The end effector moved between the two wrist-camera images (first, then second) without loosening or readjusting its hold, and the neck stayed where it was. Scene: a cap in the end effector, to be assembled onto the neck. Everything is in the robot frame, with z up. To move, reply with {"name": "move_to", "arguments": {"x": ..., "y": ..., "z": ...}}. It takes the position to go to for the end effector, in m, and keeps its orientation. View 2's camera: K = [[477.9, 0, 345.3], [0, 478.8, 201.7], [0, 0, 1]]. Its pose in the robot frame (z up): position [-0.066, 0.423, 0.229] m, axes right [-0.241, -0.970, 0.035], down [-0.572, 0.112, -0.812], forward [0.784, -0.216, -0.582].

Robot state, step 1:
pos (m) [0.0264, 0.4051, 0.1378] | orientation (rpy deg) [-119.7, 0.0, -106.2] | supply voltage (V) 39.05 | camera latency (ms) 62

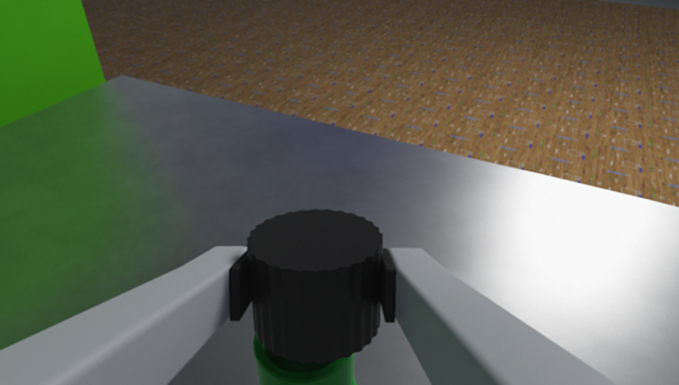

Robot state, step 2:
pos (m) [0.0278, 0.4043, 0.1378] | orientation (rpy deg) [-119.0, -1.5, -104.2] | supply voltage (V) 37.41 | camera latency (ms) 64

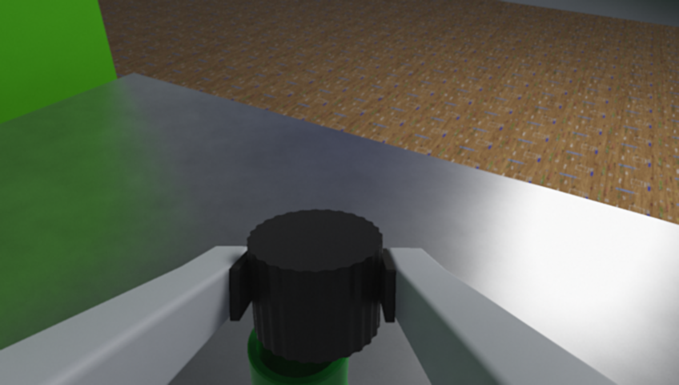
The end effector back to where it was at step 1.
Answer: {"name": "move_to", "arguments": {"x": 0.0264, "y": 0.4051, "z": 0.1378}}
